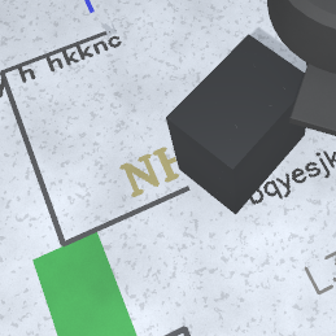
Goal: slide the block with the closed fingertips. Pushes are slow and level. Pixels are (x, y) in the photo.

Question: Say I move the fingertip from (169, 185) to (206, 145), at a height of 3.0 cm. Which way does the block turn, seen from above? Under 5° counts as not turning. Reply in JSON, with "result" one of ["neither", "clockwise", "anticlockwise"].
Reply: {"result": "clockwise"}
